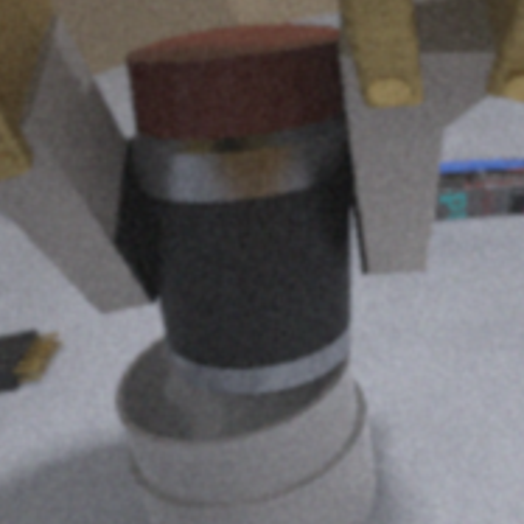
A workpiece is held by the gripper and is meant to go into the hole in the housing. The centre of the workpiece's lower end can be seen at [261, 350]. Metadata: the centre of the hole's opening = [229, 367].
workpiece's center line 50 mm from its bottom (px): [239, 90]
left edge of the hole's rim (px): [121, 398]
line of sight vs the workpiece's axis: 57.7°
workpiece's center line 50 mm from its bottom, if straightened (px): [207, 96]
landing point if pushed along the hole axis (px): [265, 369]
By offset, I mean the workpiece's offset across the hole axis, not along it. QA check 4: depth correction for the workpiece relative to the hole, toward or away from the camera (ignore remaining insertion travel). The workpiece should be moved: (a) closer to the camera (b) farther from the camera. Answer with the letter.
b
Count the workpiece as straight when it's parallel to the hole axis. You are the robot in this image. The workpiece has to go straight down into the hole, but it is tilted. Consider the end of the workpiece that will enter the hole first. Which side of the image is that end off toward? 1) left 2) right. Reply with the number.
1
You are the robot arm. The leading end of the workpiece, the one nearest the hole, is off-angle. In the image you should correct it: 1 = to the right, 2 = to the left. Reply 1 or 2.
1
